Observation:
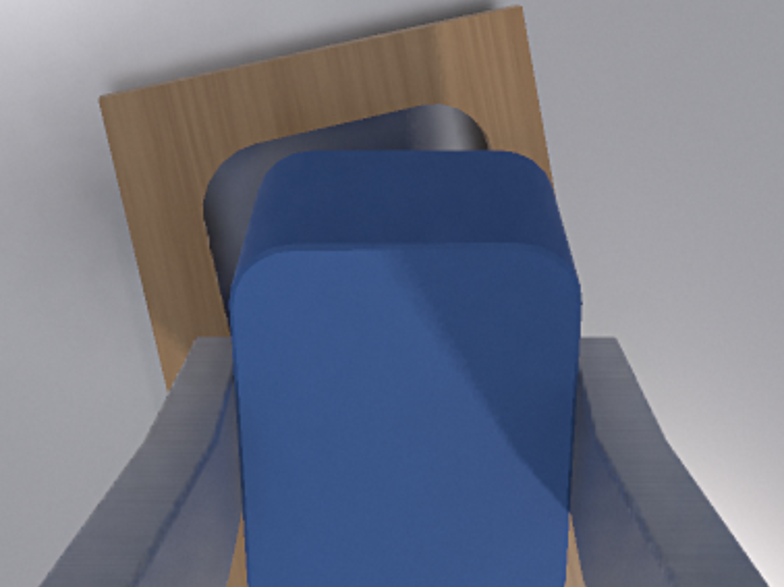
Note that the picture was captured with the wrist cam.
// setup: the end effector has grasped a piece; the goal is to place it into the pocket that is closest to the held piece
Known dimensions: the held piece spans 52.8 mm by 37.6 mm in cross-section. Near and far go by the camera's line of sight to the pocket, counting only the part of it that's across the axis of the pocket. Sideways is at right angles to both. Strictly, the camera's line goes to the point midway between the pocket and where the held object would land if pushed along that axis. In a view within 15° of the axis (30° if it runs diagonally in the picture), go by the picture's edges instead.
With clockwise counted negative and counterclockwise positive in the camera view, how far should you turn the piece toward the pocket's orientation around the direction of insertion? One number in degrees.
+10°
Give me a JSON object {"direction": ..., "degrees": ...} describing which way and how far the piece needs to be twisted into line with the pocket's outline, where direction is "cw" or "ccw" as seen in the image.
{"direction": "ccw", "degrees": 10}
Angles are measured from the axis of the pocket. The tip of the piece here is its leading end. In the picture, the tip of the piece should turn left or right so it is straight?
left
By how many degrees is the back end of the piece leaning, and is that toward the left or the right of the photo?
15°, toward the left.
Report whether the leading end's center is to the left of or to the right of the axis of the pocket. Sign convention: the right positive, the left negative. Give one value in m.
0.0027
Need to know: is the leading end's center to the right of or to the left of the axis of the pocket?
Right
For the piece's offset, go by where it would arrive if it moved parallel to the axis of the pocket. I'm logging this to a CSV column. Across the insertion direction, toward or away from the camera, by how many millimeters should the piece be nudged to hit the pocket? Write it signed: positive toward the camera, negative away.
-1.5
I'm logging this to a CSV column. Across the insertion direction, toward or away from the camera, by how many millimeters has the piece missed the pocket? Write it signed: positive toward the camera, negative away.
1.5
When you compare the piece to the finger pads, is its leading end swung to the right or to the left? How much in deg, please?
0°
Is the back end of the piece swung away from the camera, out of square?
Yes
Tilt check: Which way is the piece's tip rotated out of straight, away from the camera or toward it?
The tip is rotated 8° toward the camera.
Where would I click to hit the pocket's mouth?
(378, 314)
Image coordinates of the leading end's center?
(406, 328)
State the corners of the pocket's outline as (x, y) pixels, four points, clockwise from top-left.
(189, 158), (482, 90), (549, 455), (274, 537)
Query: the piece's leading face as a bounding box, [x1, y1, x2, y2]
[259, 151, 552, 486]
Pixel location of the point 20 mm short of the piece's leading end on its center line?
(406, 434)
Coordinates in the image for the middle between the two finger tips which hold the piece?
(406, 405)
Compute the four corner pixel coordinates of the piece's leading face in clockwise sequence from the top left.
(259, 152), (552, 151), (536, 485), (276, 486)
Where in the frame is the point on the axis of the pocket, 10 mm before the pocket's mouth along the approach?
(390, 343)
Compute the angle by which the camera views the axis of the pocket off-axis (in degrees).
24°
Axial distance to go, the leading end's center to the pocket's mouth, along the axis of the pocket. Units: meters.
0.0114 m
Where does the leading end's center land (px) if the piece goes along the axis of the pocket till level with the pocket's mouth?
(391, 297)
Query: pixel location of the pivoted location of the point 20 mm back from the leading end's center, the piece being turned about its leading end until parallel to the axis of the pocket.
(438, 398)
